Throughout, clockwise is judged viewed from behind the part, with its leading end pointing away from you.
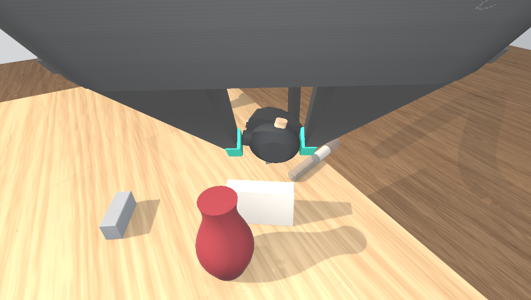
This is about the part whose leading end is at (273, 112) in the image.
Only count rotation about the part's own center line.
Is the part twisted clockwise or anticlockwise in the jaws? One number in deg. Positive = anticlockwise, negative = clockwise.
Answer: -15
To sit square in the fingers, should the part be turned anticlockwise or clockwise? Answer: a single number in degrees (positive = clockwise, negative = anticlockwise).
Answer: -15
